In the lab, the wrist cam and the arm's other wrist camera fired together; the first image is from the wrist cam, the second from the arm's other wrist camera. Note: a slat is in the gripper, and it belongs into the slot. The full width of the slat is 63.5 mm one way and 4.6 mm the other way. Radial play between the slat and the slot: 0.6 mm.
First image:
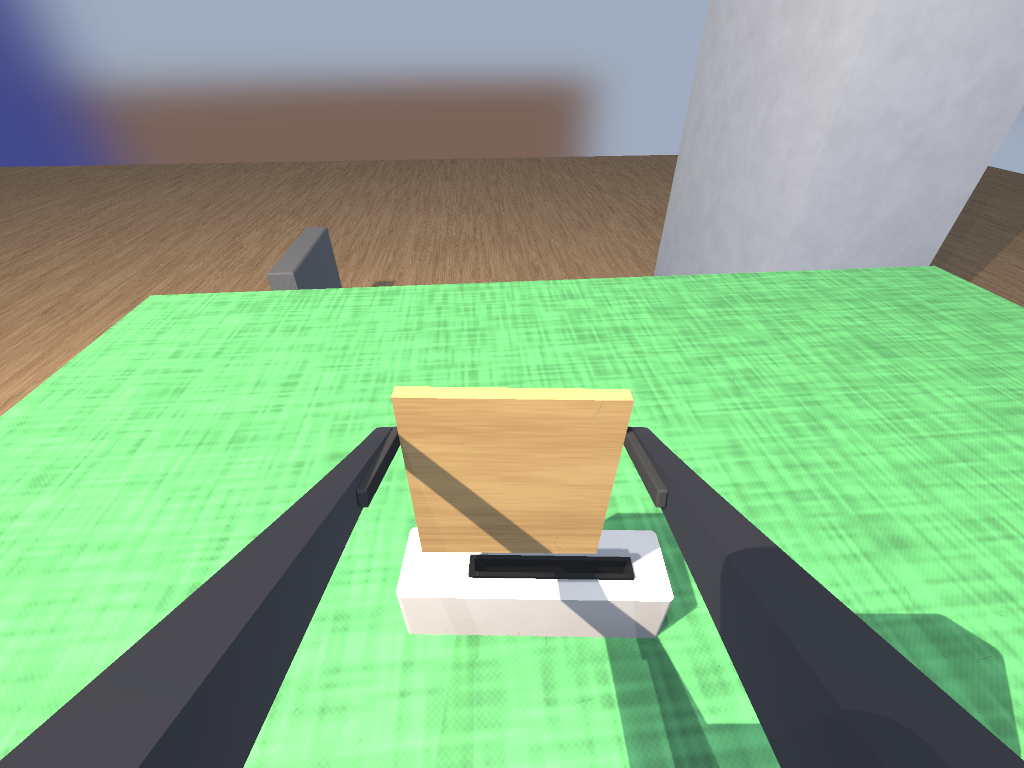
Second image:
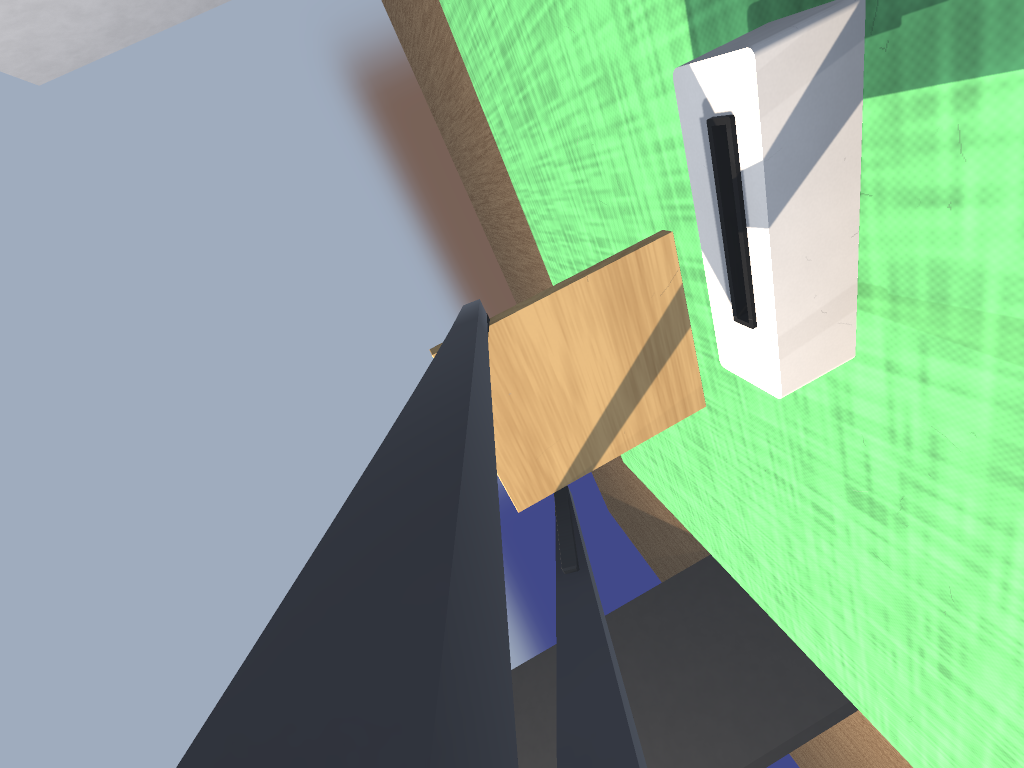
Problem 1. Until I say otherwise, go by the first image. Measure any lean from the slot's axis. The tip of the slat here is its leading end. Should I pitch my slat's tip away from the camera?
No.
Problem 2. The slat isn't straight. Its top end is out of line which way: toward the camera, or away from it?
toward
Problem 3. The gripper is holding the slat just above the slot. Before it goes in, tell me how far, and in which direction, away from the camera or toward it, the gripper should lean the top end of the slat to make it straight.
2 degrees, away from the camera
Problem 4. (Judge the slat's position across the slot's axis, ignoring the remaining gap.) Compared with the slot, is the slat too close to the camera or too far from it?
Too close
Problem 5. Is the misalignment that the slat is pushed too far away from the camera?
No
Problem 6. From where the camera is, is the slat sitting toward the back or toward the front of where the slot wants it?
front
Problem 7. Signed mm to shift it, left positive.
-16.5 mm
